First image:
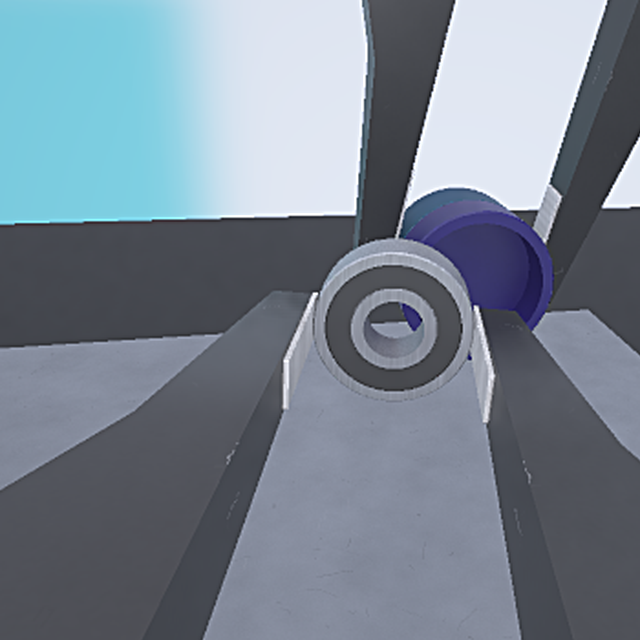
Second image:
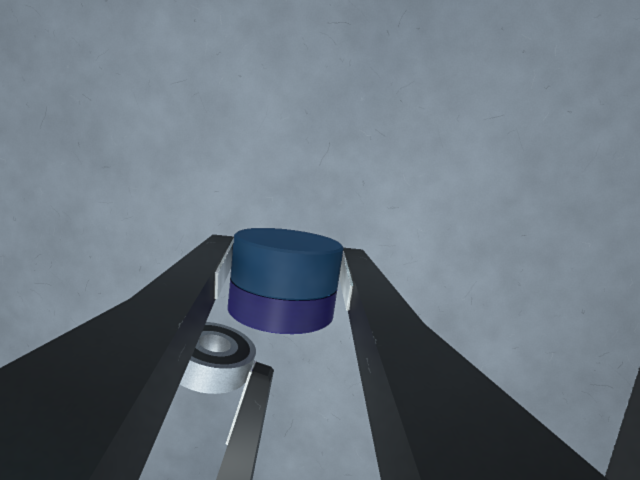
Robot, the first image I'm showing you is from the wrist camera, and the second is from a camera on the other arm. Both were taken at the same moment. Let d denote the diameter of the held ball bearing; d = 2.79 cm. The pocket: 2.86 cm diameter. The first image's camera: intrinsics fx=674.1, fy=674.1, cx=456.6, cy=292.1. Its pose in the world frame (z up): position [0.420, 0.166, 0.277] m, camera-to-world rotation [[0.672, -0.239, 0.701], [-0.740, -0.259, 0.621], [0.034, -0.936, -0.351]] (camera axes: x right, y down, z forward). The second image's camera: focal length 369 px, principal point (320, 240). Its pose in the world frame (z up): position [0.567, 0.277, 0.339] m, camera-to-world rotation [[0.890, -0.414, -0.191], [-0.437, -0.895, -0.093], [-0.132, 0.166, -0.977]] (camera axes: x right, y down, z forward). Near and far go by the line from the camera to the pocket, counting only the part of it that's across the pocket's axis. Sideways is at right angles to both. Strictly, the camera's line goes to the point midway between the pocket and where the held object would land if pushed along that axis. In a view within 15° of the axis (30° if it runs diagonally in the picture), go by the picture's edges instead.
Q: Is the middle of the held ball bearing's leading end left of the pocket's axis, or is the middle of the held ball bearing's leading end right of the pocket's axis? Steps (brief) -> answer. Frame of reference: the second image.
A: Leading end at (215, 343), pocket at (281, 311)
Gap along the axis ≈ 14.3 mm
Pushed straight in, it lands at (218, 302)
Its miss has a component of 63.1 px left
Scale that way ≈ 3.15 px/mm
Offset = 63.1 / 3.15 = 20.0 mm
So: left

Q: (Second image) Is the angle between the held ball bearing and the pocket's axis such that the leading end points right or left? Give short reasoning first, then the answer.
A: Leading end at (215, 343)
10 mm back along its center line: (207, 369)
If it were straight, that would be at (212, 370)
The difference has a component of 5.8 px left
At about 3.08 px/mm, that's 5.8 / 3.08 = 1.9 mm
Its tail end leans asin(1.9 / 10) = 11° that way, so its leading end points right
So: right

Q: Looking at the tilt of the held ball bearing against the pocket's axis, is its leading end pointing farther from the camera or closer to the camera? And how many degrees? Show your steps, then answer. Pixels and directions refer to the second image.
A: Leading end at (215, 343)
10 mm back along its center line: (207, 369)
If it were straight, that would be at (212, 370)
The difference has a component of 0.5 px farther from the camera
At about 1.68 px/mm, that's 0.5 / 1.68 = 0.3 mm
Its tail end leans asin(0.3 / 10) = 2° that way, so its leading end points closer to the camera
So: closer, 2 deg

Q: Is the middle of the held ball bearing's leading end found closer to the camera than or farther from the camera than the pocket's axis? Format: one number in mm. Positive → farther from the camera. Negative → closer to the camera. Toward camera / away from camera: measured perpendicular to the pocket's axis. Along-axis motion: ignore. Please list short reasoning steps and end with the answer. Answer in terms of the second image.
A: The second image: leading end at (215, 343), pocket at (281, 311)
The first image: leading end at (395, 311), pocket at (479, 288)
Let g be the gap along the axis, d the offset away from the second image's camera, and s the offset to the right in the second image
s ≈ -20.0 mm
In the second image it looks 12.5 mm out along the axis: 0.93 g - 0.38 d - 0.03 s = 12.5
In the first image it looks -14.8 mm across the axis (right is positive): -0.81 d + 0.59 s = -14.8
Solving: g = 14.3 mm, d = 3.7 mm
So: +3.7
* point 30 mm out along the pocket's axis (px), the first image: (527, 348)
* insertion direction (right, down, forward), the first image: [-0.24, -0.35, 0.91]
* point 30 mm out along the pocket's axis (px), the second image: (271, 394)
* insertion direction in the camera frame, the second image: [0.13, -0.97, -0.18]
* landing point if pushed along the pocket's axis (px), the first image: (384, 285)

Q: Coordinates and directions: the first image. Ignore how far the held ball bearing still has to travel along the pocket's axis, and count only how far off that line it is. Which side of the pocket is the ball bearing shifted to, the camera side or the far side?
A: The camera side, 11.9 mm.

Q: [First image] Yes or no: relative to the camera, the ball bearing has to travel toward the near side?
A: No
